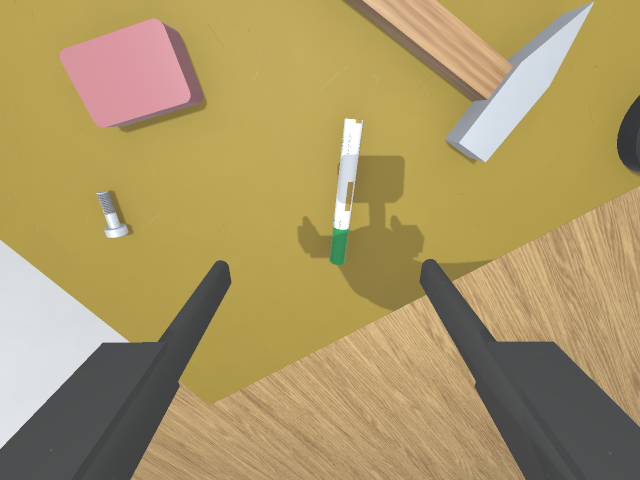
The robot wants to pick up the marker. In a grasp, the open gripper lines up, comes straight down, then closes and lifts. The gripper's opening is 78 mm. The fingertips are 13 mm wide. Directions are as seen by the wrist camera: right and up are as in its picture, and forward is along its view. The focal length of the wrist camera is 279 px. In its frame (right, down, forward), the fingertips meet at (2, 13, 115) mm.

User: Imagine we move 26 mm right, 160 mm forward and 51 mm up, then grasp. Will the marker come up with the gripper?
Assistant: Yes

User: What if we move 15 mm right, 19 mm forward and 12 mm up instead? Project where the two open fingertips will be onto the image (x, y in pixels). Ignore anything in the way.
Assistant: (273, 243) and (435, 242)

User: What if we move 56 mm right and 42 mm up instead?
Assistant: (366, 172) and (556, 169)

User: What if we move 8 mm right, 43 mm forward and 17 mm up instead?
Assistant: (269, 234) and (407, 233)

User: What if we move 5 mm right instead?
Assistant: (241, 272) and (431, 271)
